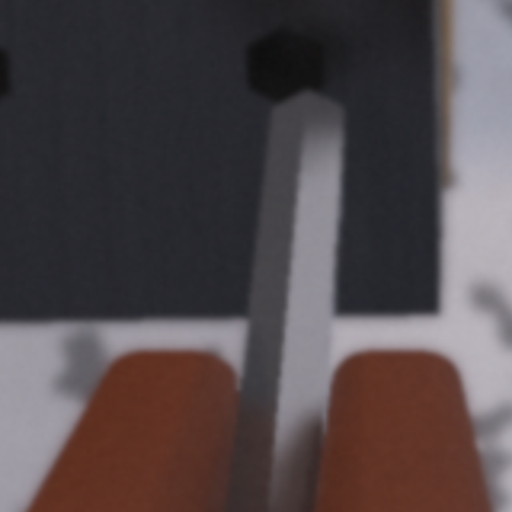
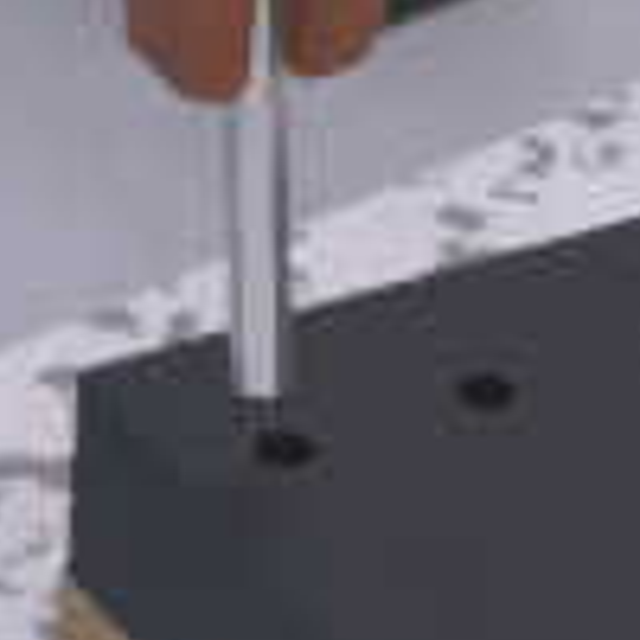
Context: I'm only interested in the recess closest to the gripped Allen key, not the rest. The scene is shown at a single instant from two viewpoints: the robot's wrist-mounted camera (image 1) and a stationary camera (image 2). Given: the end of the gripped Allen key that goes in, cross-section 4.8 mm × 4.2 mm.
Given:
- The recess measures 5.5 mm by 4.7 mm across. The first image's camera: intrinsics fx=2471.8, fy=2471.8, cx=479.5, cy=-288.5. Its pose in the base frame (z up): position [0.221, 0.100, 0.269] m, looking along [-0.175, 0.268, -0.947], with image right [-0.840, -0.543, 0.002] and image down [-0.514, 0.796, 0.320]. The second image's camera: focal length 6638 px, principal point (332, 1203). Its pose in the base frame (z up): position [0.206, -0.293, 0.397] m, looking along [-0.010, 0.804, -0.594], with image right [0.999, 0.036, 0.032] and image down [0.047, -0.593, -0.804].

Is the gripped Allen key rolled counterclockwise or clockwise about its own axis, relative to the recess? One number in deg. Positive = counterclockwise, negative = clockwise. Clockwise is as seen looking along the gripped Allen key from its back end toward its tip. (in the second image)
-1.1
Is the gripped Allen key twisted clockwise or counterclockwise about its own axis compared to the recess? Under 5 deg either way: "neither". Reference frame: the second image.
neither
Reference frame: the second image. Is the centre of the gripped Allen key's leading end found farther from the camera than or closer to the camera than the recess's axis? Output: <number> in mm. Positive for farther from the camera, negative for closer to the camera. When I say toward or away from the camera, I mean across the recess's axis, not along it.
0.1
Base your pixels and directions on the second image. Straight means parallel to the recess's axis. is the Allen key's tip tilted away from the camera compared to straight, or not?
no
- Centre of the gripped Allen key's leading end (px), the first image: (309, 122)
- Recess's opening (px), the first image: (285, 67)
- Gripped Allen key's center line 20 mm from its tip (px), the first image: (290, 331)
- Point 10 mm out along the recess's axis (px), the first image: (272, 133)
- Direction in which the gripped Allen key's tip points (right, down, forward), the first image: [-0.02, -0.38, 0.92]
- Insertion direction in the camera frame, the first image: [0.00, -0.24, 0.97]
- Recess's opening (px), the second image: (283, 449)
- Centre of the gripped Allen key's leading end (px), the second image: (260, 387)
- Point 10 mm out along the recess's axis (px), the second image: (292, 343)
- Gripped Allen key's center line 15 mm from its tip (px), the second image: (257, 212)
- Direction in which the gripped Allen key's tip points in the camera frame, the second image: [0.01, 0.83, 0.55]
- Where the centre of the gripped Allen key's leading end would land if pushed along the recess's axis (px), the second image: (256, 446)
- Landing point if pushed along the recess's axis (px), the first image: (315, 86)
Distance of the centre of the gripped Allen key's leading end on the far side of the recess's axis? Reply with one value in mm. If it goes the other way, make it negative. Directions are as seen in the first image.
0.9
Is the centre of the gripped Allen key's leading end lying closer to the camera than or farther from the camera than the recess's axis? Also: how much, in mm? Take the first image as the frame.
0.9 mm farther
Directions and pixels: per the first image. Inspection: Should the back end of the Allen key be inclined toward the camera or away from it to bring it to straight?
The back end should be inclined 8.2° toward the camera.
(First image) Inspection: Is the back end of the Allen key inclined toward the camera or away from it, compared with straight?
The back end is inclined 8.2° away from the camera.
